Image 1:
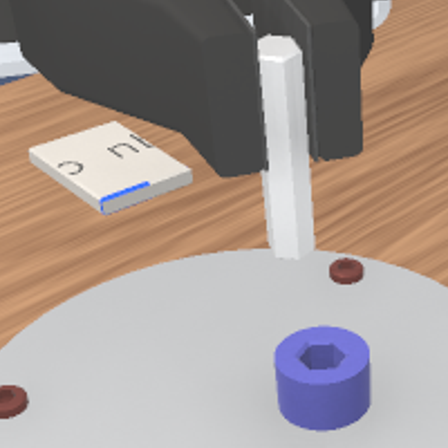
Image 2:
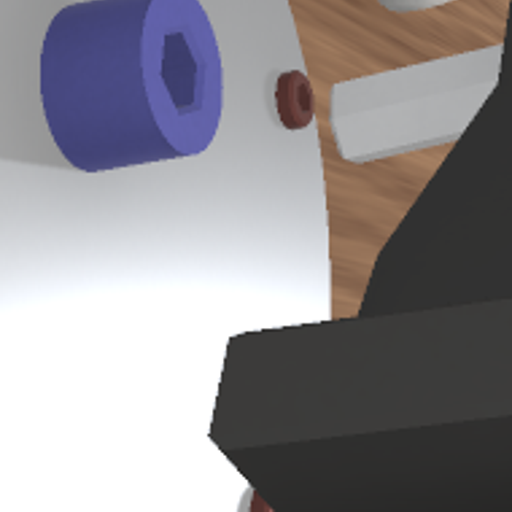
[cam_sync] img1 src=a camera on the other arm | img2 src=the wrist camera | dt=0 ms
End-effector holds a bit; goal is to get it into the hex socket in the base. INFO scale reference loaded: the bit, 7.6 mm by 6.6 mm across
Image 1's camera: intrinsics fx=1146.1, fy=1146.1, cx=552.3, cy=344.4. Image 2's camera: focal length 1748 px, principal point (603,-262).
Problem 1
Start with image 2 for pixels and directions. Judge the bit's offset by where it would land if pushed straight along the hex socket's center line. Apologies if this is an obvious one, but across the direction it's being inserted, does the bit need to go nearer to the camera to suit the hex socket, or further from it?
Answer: further
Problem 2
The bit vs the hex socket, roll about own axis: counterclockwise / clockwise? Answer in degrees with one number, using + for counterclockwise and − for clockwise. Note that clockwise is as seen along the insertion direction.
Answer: -14
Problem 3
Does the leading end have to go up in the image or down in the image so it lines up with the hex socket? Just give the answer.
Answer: Up
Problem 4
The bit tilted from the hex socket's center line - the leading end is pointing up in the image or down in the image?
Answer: Down
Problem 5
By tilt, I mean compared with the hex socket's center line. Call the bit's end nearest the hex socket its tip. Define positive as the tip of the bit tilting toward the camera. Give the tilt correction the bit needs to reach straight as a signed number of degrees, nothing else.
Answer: -5
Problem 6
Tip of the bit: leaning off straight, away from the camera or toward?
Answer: Toward
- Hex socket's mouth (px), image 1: (322,354)
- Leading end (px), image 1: (291,248)
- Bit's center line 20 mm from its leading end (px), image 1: (283,144)
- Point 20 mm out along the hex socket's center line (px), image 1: (316,253)
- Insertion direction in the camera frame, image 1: [-0.07, 0.79, 0.61]
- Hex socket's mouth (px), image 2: (183,69)
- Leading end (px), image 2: (341,125)
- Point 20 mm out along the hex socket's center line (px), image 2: (384,32)
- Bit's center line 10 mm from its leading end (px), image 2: (450,99)
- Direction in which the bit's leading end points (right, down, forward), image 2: [-0.96, 0.25, 0.10]
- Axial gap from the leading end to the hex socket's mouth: 16.3 mm
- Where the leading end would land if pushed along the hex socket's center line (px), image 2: (172,154)
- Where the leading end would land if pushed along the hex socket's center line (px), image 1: (297,328)
